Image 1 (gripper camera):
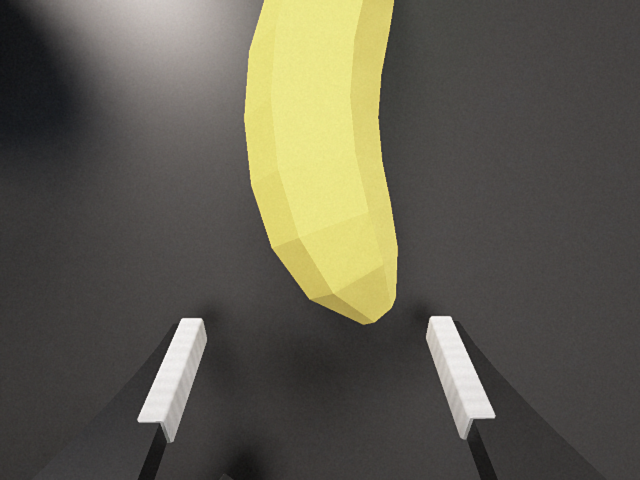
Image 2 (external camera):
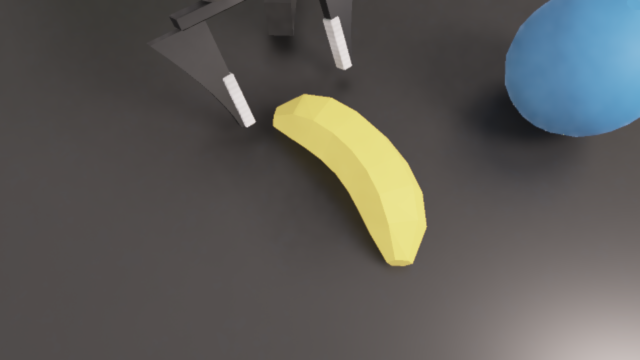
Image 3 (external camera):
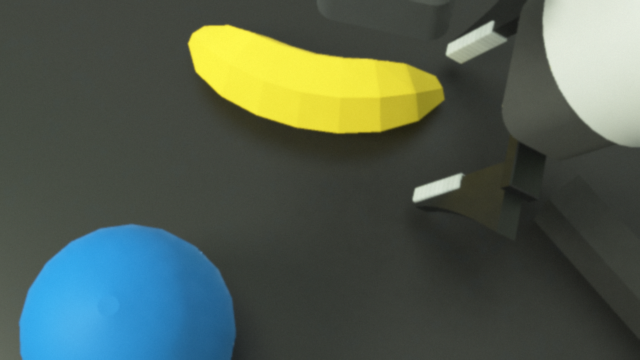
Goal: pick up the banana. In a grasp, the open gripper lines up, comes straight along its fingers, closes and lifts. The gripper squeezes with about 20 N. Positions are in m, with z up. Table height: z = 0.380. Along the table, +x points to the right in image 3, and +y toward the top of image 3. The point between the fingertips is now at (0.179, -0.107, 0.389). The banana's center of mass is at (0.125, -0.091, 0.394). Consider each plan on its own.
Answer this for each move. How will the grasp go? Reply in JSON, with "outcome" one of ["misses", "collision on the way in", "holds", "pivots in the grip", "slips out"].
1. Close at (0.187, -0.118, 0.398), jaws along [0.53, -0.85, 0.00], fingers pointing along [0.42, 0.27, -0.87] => {"outcome": "collision on the way in"}
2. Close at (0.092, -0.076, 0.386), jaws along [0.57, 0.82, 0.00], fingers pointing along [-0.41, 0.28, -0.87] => {"outcome": "holds"}
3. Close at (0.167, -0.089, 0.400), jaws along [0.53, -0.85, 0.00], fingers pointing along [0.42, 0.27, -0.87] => {"outcome": "slips out"}
